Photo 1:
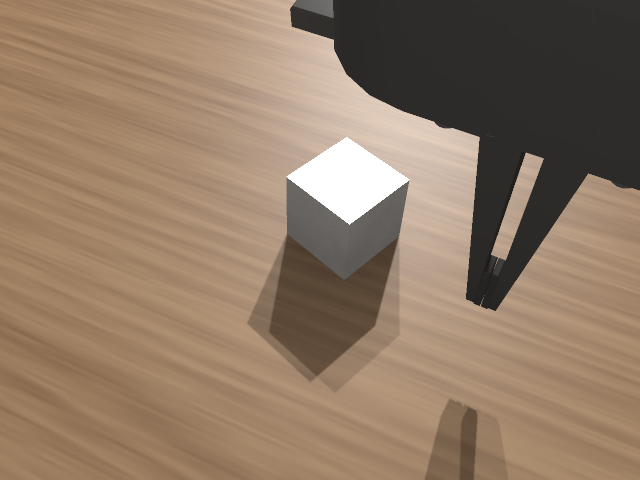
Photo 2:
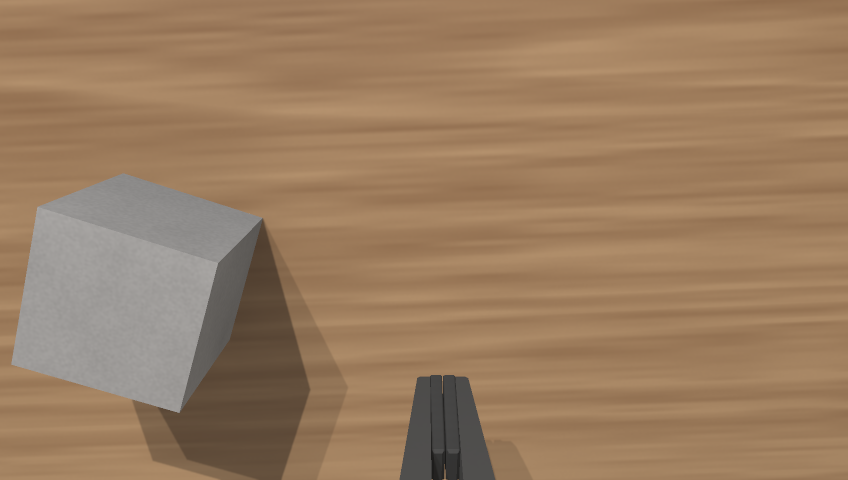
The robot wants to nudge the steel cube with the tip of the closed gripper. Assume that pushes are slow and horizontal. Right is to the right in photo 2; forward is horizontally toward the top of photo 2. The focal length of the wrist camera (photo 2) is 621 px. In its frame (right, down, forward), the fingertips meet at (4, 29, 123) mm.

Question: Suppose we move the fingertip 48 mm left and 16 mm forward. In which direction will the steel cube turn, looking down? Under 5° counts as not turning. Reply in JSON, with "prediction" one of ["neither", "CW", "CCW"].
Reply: {"prediction": "neither"}

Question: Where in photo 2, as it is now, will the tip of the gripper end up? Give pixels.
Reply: (191, 312)

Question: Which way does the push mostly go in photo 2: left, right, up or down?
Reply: left

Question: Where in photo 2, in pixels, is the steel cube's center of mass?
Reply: (149, 284)
